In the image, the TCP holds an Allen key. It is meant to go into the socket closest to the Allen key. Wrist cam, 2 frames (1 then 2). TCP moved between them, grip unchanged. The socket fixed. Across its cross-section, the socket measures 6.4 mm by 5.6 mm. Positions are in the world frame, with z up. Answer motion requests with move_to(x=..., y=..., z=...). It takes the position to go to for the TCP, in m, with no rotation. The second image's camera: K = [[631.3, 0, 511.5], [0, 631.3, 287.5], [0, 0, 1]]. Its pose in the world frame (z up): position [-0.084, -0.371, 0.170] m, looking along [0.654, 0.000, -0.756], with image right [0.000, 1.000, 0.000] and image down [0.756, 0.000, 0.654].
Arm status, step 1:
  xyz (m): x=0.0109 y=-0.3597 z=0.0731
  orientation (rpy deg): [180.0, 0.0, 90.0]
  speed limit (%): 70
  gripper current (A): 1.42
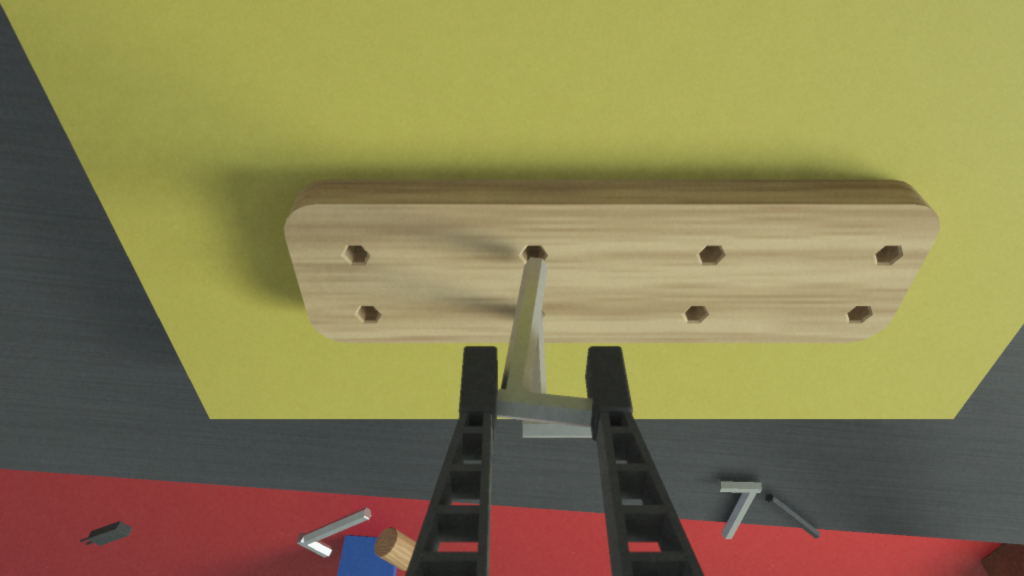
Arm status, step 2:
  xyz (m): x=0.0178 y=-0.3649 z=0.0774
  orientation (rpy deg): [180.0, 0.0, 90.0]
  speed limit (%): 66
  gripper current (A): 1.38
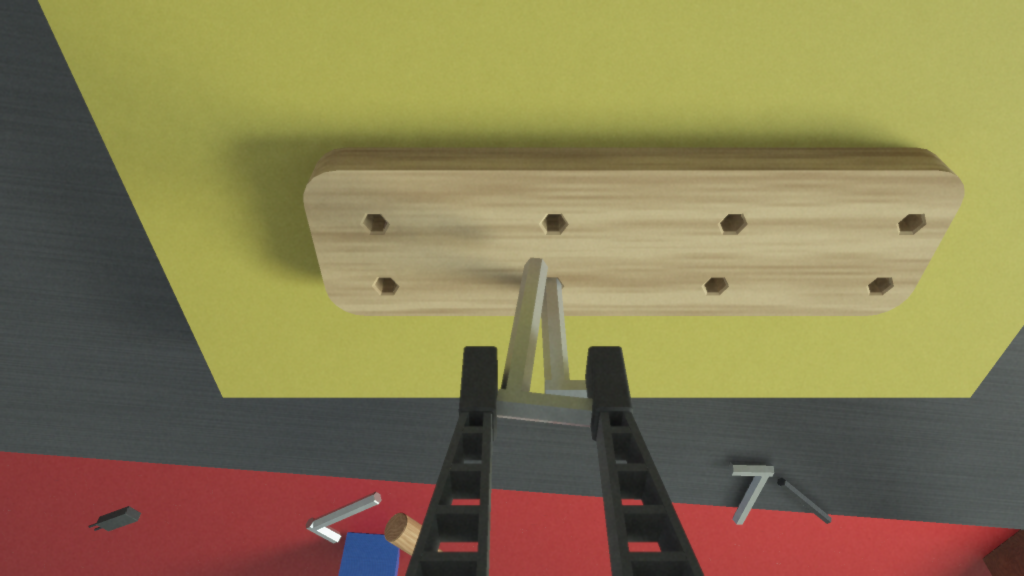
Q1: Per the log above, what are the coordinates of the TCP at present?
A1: x=0.0178 y=-0.3649 z=0.0774

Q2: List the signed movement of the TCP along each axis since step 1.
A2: x=0.0069 y=-0.0052 z=0.0043
